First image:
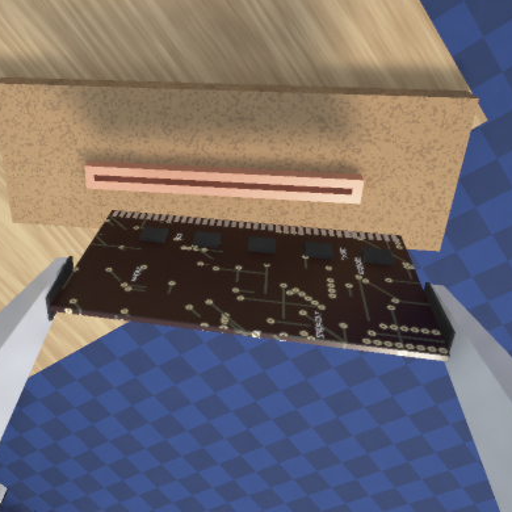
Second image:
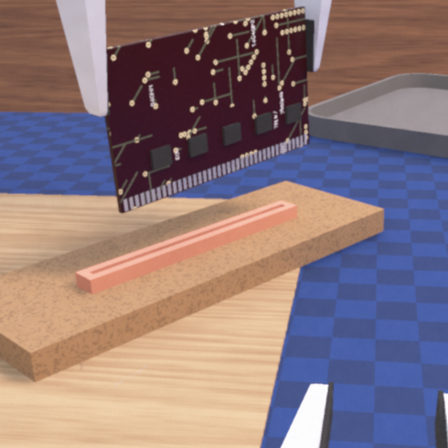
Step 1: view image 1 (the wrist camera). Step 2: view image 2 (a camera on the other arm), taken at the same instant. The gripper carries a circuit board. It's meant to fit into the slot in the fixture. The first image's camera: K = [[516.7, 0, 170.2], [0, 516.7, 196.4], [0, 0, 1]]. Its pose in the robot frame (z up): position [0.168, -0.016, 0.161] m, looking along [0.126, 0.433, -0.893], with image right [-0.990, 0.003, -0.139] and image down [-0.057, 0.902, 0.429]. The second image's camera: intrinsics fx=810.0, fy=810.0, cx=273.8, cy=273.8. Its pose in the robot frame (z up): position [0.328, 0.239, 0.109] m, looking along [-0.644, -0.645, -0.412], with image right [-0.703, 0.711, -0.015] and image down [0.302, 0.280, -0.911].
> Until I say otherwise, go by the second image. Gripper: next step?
Swing the circuit board's back end 2 degrees right and 2 degrees to the far side, pivoting on its leading end. Shift the circuit board 9.4 mm left and 3.7 mm to the near side. Then slide it straight in.
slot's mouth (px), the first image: (219, 184)
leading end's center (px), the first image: (249, 224)
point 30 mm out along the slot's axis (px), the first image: (212, 231)
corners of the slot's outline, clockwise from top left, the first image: (97, 174), (348, 188), (347, 194), (98, 181)
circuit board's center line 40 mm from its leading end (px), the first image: (238, 313)
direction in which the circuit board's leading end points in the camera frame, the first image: [0.19, -0.43, 0.88]
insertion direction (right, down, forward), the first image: [0.14, -0.43, 0.89]
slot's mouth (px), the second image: (196, 235)
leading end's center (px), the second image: (223, 175)
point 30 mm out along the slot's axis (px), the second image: (191, 144)
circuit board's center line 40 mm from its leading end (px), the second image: (212, 47)
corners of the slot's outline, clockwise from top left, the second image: (92, 270), (278, 205), (283, 206), (97, 272)
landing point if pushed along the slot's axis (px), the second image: (225, 230)
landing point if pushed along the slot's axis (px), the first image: (249, 195)
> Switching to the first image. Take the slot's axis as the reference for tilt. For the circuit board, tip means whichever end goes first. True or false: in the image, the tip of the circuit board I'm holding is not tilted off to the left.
True
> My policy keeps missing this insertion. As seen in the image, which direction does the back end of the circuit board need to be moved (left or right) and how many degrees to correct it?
Right, 3 degrees
